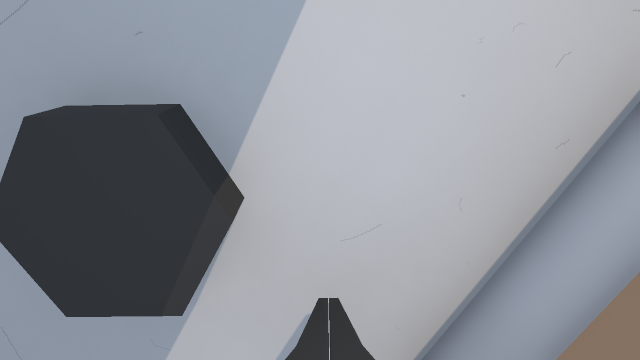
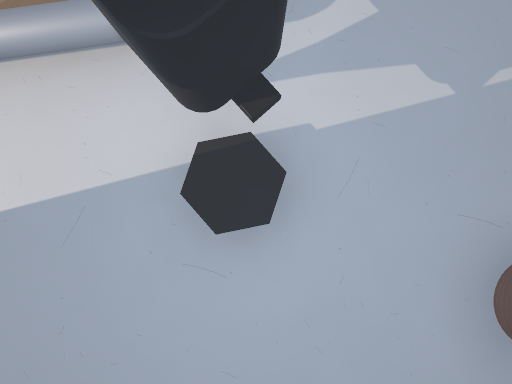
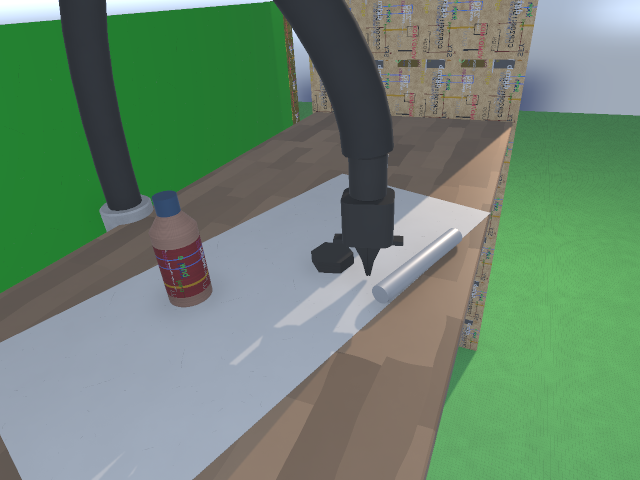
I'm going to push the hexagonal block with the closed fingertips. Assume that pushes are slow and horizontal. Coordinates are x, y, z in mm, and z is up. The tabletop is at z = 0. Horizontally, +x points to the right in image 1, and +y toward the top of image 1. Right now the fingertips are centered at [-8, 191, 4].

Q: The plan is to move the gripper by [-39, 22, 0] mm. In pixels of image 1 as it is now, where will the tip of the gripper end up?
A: [187, 233]

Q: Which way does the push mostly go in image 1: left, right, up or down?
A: left

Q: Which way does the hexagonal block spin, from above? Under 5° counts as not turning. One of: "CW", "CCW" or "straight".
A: straight
